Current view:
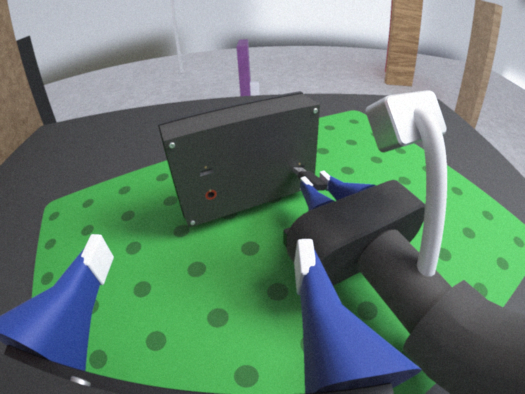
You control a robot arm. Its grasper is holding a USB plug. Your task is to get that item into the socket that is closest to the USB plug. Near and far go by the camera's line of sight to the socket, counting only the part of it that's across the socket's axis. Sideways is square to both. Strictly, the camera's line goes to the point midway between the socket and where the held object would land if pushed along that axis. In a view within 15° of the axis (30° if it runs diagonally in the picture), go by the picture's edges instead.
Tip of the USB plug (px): x=297, y=169
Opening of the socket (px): x=299, y=168
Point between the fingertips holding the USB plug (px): x=312, y=180
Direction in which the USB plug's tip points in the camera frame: [-0.49, -0.48, 0.72]
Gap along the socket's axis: 0.7 mm
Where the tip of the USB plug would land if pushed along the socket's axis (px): x=296, y=169
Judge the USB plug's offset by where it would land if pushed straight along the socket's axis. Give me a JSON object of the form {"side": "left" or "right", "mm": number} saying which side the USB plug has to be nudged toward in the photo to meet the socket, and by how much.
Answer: {"side": "right", "mm": 2.7}
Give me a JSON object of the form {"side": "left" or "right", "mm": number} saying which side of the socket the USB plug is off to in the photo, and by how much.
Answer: {"side": "left", "mm": 2.7}
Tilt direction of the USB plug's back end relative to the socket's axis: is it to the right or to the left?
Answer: Right
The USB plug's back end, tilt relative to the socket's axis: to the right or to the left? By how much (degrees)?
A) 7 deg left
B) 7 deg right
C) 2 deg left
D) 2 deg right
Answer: B
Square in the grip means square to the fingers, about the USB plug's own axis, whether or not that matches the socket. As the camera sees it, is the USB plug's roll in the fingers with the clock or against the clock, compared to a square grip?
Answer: with the clock
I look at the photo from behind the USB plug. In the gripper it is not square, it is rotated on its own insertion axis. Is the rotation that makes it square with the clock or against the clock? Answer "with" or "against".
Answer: against
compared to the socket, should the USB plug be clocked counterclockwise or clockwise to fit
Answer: counterclockwise
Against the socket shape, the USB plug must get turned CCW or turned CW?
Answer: CCW
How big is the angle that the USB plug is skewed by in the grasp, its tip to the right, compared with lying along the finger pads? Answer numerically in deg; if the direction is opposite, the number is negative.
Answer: -6
